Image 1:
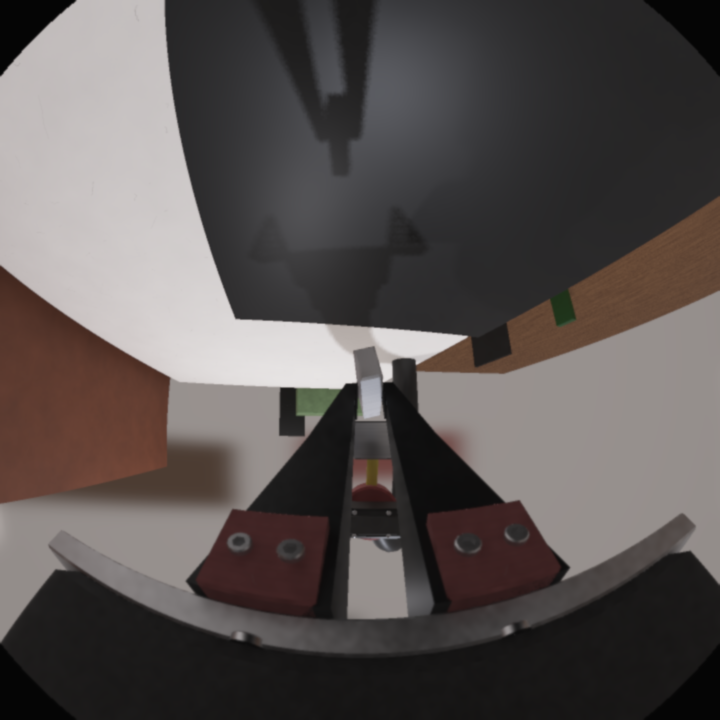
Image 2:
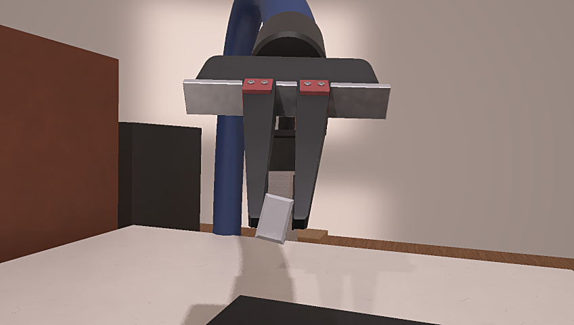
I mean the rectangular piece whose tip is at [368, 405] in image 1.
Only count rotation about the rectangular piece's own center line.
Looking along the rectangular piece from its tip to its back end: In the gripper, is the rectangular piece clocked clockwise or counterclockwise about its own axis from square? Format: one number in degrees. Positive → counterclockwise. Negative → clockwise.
-12

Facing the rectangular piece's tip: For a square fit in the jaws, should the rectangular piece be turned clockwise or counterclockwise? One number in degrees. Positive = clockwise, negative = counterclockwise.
-12

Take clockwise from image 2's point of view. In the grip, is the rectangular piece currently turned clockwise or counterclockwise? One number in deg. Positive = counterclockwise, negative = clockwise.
-12

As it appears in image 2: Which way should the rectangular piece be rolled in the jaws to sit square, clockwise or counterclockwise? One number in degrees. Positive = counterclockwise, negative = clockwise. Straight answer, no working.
12
